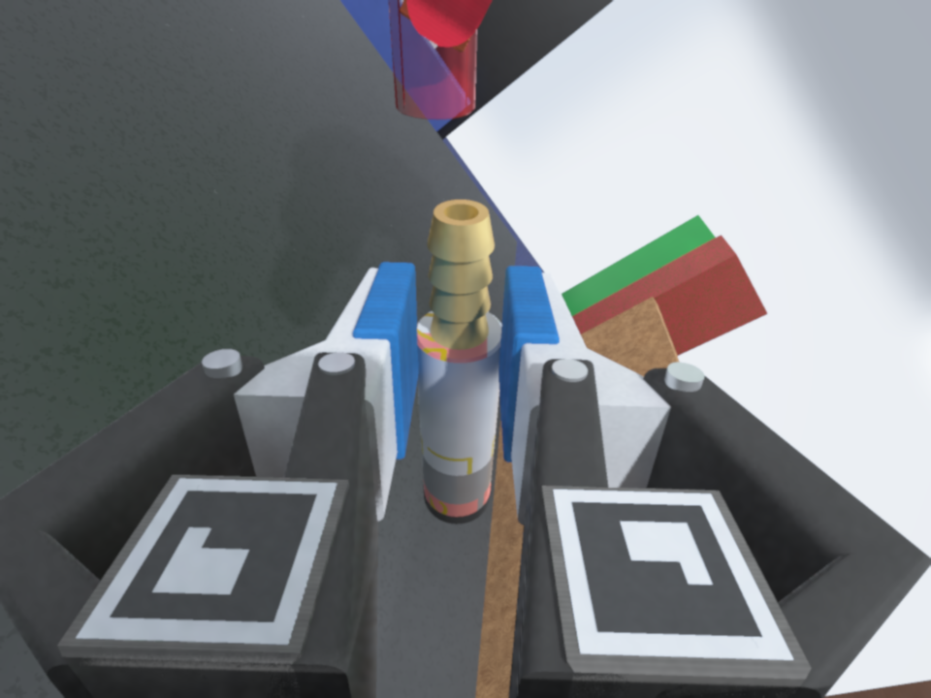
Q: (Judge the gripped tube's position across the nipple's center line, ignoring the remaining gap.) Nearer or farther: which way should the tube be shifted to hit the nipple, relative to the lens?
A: Nearer
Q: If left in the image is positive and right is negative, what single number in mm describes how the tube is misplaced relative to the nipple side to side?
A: +4.9 mm
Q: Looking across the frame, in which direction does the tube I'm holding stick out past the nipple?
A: To the left.
